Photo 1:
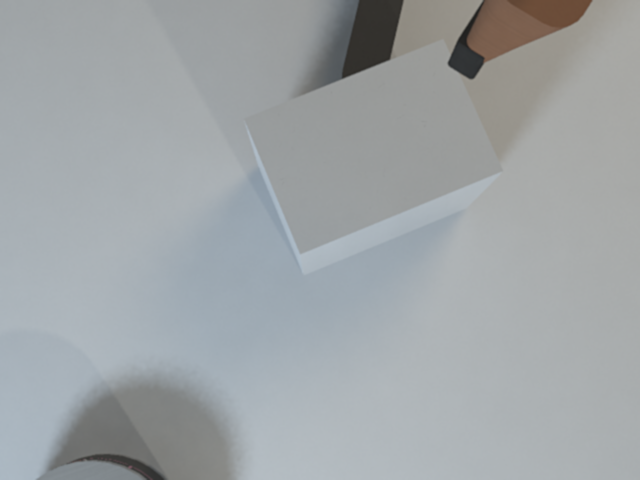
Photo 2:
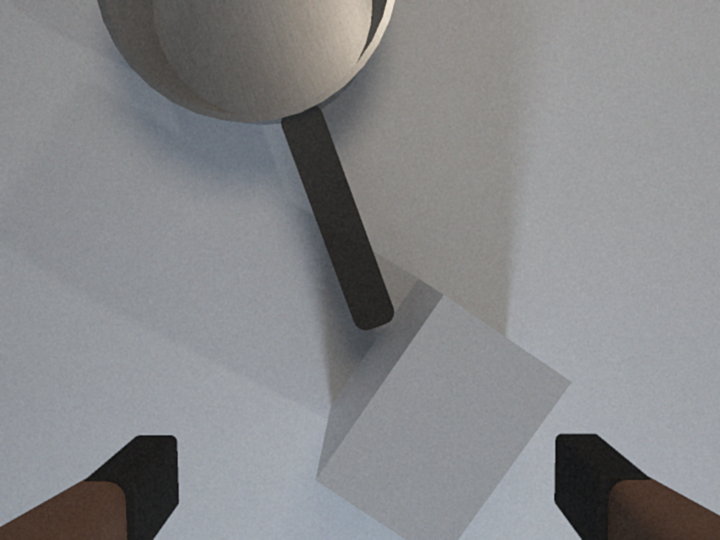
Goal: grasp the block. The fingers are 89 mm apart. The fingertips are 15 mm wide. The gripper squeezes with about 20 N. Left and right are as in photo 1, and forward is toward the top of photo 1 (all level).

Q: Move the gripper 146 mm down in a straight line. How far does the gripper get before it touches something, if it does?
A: About 83 mm
